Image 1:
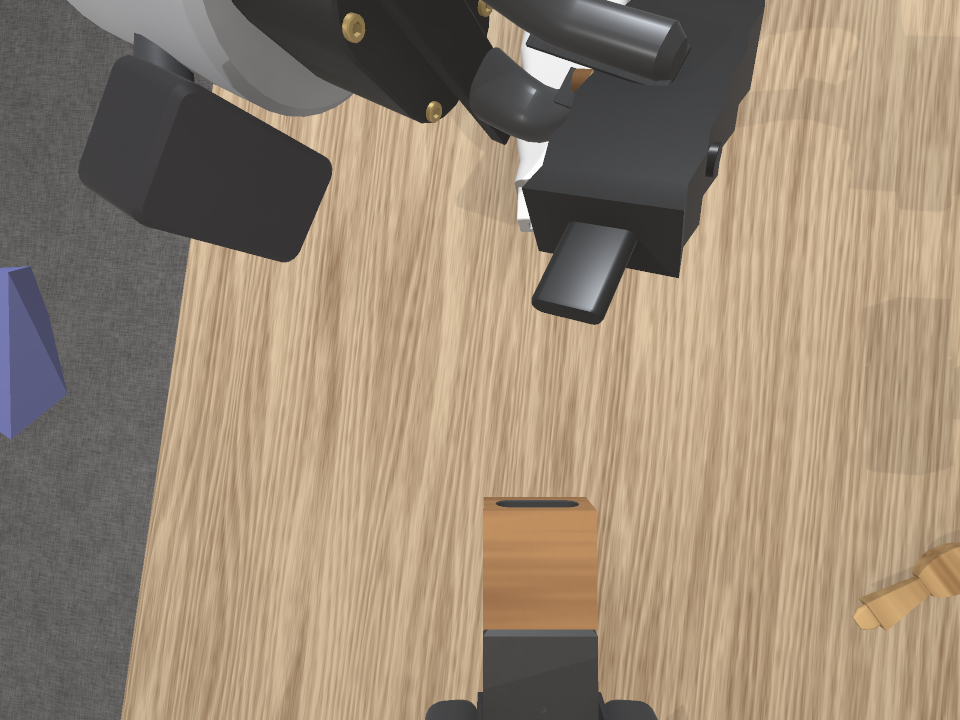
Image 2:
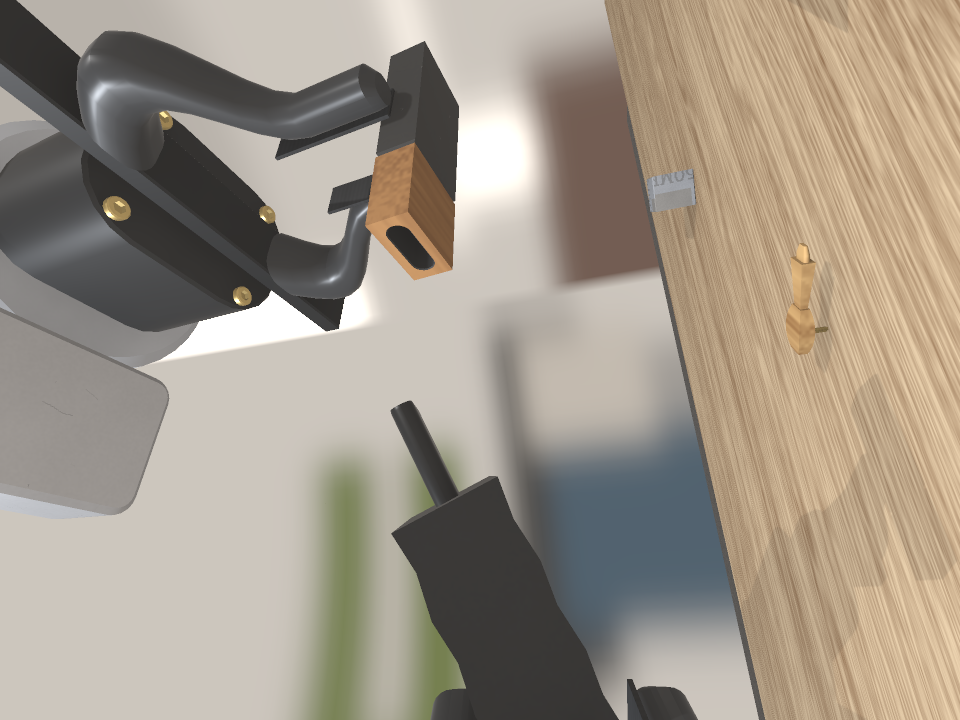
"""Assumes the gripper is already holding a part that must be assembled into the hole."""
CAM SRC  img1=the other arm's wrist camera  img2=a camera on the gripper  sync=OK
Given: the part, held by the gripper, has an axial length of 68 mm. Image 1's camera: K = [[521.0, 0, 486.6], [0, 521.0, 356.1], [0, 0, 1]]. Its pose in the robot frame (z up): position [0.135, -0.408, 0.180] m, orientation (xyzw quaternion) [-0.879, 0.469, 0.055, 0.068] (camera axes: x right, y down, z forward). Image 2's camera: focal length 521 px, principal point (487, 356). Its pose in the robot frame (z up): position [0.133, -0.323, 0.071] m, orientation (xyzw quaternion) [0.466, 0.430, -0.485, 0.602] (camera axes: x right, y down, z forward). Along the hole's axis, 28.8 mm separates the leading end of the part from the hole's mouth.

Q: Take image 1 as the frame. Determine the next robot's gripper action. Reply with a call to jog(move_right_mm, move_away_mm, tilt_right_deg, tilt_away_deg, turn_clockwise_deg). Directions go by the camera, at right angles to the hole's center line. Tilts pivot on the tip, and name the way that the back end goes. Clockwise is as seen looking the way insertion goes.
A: jog(-4.3, 0.9, -22, -24, -21)
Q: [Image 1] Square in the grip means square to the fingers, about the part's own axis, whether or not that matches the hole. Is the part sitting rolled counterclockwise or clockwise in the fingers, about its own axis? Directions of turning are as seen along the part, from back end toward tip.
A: clockwise
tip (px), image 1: (565, 311)
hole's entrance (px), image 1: (537, 503)
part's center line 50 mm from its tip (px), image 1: (666, 92)
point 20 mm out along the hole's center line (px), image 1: (536, 370)
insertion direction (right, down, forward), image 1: [0.00, 1.00, -0.04]
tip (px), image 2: (404, 409)
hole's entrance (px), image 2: (411, 249)
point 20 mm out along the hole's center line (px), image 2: (402, 347)
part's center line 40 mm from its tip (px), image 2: (524, 655)
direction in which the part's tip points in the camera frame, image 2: [-0.46, -0.87, 0.18]
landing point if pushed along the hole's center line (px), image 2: (416, 264)
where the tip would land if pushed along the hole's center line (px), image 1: (566, 505)
